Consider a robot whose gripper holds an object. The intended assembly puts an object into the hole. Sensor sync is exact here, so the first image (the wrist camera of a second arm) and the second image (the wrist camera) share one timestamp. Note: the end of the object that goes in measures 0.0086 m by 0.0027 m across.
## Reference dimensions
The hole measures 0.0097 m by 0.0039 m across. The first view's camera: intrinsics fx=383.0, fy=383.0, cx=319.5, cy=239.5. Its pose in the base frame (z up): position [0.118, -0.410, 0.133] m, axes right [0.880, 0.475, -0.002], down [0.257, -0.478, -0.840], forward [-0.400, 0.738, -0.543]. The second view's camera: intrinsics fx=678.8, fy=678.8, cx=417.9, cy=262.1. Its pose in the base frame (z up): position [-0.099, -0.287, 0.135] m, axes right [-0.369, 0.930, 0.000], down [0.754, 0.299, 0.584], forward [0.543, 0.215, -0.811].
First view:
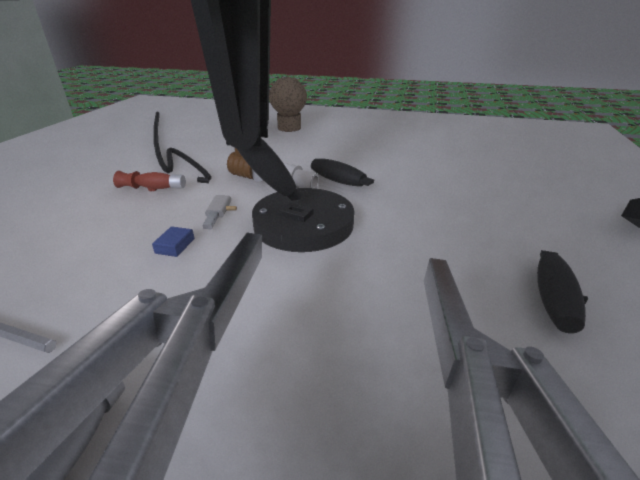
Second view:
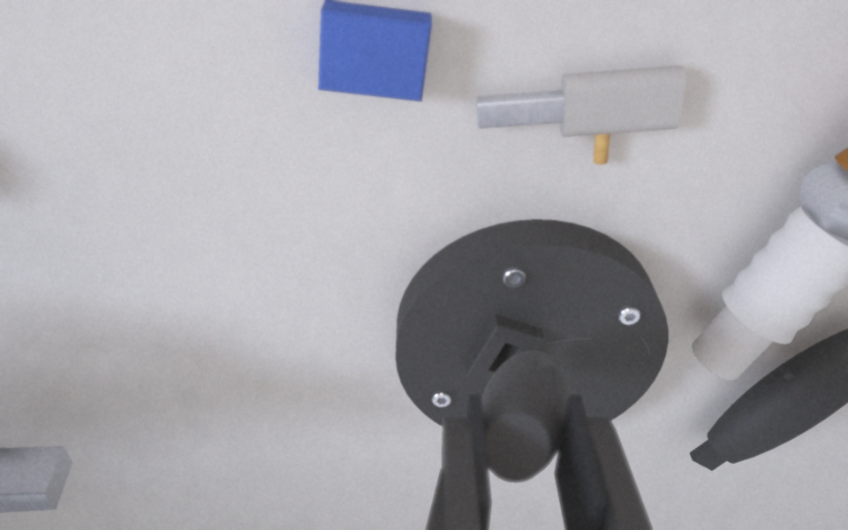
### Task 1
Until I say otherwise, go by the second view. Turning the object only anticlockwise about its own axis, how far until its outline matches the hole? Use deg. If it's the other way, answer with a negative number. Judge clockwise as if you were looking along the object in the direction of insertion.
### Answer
1
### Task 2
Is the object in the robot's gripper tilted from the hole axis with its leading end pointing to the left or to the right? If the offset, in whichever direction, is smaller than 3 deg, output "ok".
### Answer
Right
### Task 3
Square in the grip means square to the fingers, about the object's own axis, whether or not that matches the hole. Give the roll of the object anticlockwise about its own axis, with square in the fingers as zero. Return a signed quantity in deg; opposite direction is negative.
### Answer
-26
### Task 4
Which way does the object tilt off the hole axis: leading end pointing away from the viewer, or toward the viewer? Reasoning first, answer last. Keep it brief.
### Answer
If it were straight, the object would be seen about 46° from end-on
It's seen about 12° from end-on
Its tail end leans 46 - 12 = 34° toward the viewer, so its leading end points away from the viewer
So: Away
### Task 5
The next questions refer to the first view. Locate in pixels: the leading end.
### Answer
(296, 198)
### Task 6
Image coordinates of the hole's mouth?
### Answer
(296, 209)
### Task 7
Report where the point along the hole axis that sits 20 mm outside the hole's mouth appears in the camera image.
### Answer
(295, 180)
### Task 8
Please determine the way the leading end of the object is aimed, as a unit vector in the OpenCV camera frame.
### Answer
[0.55, 0.61, 0.57]
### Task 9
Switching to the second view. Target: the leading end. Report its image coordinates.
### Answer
(534, 369)
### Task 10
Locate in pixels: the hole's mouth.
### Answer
(504, 359)
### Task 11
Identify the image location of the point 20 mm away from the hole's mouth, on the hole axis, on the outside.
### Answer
(513, 423)
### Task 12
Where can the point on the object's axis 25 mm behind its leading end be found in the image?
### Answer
(528, 394)
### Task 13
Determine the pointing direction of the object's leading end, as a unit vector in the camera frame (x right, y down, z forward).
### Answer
[0.22, -0.05, 0.98]
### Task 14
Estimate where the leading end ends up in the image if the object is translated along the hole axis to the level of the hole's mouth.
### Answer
(532, 356)
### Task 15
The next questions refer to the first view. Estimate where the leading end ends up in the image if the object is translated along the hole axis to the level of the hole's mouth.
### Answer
(297, 204)
